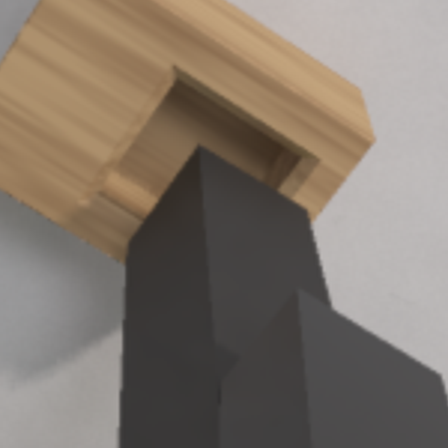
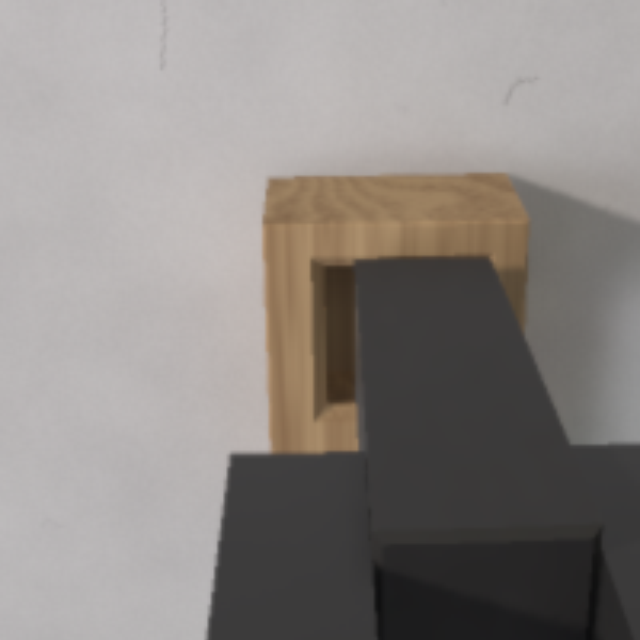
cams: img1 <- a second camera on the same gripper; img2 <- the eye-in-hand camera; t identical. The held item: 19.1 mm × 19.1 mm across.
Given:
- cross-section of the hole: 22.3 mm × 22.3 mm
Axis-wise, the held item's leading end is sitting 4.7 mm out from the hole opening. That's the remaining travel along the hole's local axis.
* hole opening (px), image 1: (198, 181)
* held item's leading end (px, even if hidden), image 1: (216, 224)
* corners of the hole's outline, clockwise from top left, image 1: (176, 82), (302, 162), (218, 274), (95, 199)
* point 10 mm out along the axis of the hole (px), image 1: (196, 208)
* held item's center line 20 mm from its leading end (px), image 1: (223, 291)
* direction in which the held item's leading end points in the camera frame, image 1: [-0.06, -0.39, 0.92]
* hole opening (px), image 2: (402, 340)
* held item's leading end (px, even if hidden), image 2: (421, 321)
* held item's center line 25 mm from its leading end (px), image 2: (435, 385)
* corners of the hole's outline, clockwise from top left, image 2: (324, 270), (479, 267), (475, 406), (327, 410)
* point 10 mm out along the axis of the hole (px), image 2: (406, 369)
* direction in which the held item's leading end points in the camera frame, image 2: [0.02, -0.22, 0.97]
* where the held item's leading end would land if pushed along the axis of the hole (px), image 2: (419, 308)
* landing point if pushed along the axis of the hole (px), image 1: (217, 211)
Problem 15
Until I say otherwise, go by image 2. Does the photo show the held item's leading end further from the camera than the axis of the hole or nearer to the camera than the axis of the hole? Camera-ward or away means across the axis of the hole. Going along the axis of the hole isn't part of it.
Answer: nearer
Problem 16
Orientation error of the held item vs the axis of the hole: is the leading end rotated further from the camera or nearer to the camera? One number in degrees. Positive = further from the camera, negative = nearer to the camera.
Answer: 3.9
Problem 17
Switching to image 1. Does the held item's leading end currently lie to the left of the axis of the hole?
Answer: no
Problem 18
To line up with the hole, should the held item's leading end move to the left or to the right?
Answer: left
